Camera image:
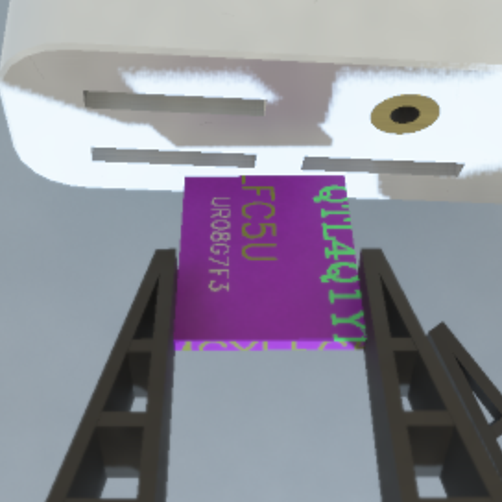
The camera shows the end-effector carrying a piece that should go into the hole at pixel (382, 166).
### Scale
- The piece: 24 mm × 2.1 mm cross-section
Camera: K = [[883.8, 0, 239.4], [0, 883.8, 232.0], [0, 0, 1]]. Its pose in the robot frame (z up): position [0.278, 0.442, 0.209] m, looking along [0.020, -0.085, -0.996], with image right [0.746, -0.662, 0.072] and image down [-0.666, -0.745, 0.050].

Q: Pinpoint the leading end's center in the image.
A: [264, 180]
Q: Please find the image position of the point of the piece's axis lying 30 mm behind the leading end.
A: [269, 333]
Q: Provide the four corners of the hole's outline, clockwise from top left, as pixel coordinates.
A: [304, 156], [465, 163], [457, 176], [300, 170]
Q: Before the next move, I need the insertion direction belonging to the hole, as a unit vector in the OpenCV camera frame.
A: [0.00, -0.89, 0.46]
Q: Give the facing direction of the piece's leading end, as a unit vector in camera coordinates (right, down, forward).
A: [0.00, -0.69, 0.72]
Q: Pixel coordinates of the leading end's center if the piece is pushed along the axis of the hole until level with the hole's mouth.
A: [263, 143]
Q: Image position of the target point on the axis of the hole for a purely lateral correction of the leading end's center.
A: [385, 202]
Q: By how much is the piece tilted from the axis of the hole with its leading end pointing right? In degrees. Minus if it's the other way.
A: -2
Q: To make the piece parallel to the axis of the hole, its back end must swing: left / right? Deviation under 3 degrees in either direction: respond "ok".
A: ok
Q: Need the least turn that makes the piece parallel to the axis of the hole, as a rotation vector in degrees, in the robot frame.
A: [14, -13, 1]
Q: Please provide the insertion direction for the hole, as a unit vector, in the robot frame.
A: [0.60, 0.62, -0.50]
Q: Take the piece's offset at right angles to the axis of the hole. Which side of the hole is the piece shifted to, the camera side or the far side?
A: The camera side, 9.0 mm.
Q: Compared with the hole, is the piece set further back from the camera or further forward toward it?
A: Further forward
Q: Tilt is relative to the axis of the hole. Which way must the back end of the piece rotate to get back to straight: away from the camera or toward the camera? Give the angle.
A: Away from the camera, 19°
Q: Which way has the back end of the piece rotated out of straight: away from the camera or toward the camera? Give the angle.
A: Toward the camera, 19°
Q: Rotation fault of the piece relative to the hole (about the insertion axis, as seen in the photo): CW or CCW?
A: CCW
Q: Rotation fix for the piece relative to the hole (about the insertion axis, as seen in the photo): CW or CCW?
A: CW
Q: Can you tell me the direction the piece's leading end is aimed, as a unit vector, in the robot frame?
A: [0.47, 0.45, -0.76]
